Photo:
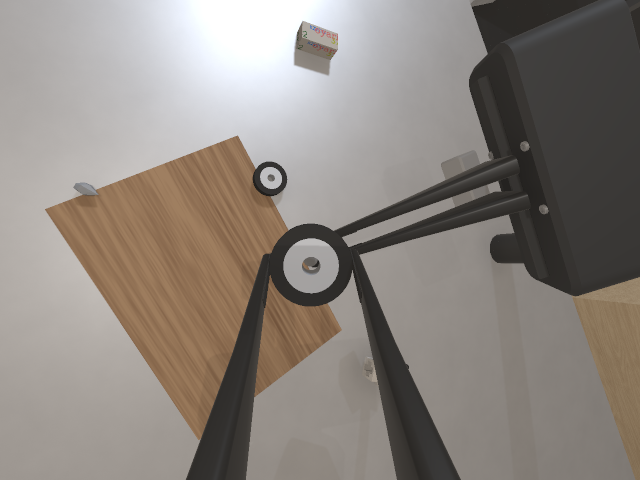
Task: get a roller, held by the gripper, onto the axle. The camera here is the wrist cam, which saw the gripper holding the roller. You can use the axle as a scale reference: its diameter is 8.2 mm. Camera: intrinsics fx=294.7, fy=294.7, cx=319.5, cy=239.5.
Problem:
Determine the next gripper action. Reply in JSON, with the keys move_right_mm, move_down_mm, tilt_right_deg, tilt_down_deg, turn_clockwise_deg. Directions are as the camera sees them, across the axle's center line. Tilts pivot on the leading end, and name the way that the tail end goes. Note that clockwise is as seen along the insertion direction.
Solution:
{"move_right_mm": 0.0, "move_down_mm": 0.2, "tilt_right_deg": 0, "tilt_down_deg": 0, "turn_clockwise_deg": 0}
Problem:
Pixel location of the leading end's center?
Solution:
(310, 261)
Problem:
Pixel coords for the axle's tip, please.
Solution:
(310, 259)
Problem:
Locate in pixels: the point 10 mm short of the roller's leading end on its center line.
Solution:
(311, 265)
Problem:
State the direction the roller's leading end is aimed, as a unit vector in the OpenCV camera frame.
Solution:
[-0.05, -0.10, 0.99]
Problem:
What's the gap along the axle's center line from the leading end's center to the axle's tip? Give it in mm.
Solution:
Hard to tell when looking along the axis: probably 4 to 22 mm. A look from the side would settle it.
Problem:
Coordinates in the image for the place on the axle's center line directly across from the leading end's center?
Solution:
(310, 262)
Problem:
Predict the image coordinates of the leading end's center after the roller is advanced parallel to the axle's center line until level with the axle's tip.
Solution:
(310, 259)
